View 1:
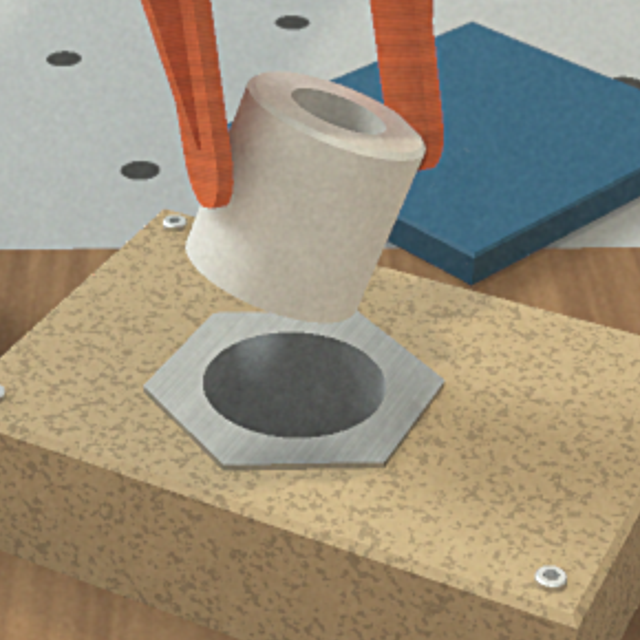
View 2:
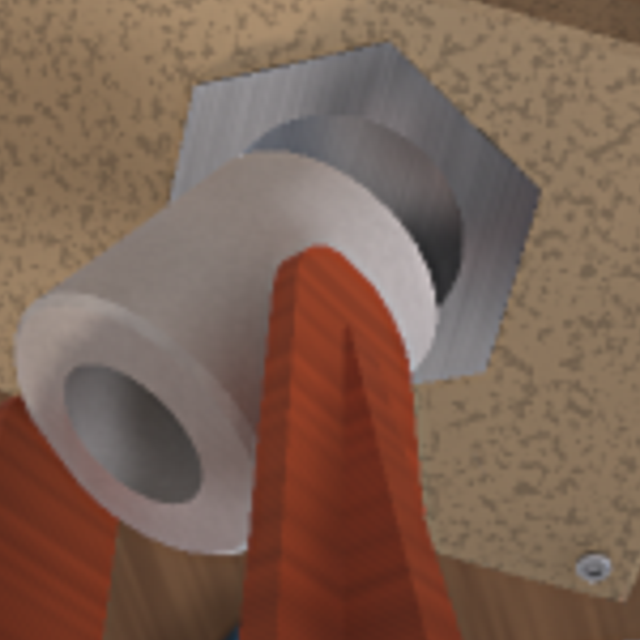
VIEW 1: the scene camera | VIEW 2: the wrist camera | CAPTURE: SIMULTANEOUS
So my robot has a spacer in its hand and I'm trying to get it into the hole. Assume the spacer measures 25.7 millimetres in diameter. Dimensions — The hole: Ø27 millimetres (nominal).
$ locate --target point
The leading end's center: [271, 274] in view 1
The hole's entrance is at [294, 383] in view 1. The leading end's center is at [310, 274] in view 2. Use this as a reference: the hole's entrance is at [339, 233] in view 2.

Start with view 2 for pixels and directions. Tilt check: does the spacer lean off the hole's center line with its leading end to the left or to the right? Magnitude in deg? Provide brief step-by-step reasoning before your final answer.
Leading end at [310, 274]
20 mm back along its center line: [175, 396]
If it were straight, that would be at [239, 369]
The difference has a component of 72.4 px to the left
At about 12.21 px/mm, that's 72.4 / 12.21 = 5.9 mm
Its back end leans asin(5.9 / 20) = 17° that way, so its leading end points to the right
=> 17 deg right
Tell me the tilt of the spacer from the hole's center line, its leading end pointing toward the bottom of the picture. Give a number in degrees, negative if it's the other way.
-12
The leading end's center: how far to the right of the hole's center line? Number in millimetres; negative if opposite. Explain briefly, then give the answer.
Leading end at [310, 274], hole at [339, 233]
Gap along the axis ≈ 20.8 mm
Pushed straight in, it lands at [364, 201]
Its miss has a component of 25.7 px to the right
Scale that way ≈ 9.18 px/mm
Offset = 25.7 / 9.18 = 2.8 mm
=> +2.8
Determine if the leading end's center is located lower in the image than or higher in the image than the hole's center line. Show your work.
Leading end at [310, 274], hole at [339, 233]
Gap along the axis ≈ 20.8 mm
Pushed straight in, it lands at [364, 201]
Its miss has a component of 33.9 px toward the top of the picture
Scale that way ≈ 8.64 px/mm
Offset = 33.9 / 8.64 = 3.9 mm
=> Higher
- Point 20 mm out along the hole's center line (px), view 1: [297, 267]
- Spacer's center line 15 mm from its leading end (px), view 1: [310, 180]
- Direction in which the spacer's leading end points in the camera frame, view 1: [-0.32, 0.86, 0.39]
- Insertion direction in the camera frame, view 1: [0.02, 0.85, 0.52]
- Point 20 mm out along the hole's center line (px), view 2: [284, 306]
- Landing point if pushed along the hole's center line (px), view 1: [269, 395]
